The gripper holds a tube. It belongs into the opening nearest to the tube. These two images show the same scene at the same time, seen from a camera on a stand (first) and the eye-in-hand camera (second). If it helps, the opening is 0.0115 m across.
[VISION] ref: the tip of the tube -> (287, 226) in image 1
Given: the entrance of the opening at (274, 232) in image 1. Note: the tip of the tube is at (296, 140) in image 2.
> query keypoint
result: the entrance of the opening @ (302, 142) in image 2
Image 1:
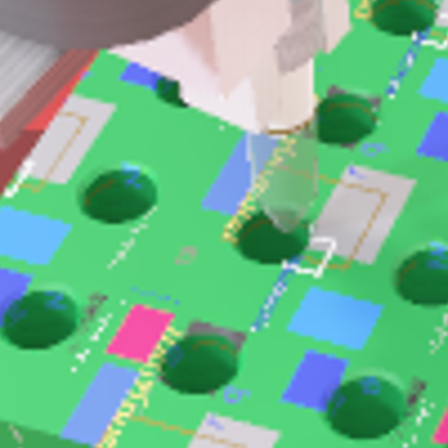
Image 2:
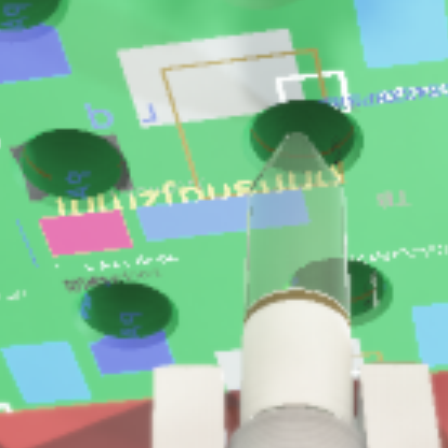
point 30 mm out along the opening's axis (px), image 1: (253, 94)
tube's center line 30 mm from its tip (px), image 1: (279, 91)
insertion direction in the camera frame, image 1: [-0.01, 0.71, 0.70]
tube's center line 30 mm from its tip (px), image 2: (296, 360)
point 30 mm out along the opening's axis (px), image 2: (307, 372)
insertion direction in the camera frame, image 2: [0.04, -0.63, 0.78]
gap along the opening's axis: 0.0017 m
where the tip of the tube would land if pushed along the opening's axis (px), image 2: (296, 129)
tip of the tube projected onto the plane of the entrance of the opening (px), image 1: (288, 234)

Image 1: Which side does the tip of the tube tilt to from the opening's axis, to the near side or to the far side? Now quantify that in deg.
far side, 1.8°

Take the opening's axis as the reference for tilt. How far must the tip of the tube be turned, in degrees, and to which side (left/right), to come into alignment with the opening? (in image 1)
3.2 degrees, right

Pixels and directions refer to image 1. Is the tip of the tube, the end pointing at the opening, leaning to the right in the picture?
No

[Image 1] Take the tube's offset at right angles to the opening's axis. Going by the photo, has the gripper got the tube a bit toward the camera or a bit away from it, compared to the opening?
A bit toward the camera, 0.8 mm.

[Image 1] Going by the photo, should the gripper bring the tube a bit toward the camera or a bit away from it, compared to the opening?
A bit away from the camera, 0.8 mm.
